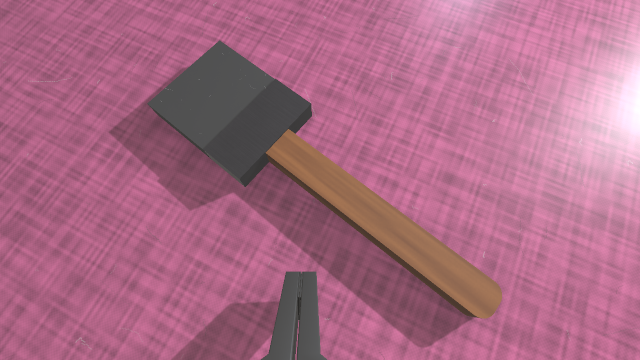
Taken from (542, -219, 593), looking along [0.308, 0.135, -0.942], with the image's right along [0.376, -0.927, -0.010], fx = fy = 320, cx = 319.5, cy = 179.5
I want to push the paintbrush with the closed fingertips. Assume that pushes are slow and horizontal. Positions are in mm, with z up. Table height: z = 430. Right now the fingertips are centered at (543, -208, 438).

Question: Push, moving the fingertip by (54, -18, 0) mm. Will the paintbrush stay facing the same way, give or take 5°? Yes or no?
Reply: No

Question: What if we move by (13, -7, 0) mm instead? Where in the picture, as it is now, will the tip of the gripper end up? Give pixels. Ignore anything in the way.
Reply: (326, 261)
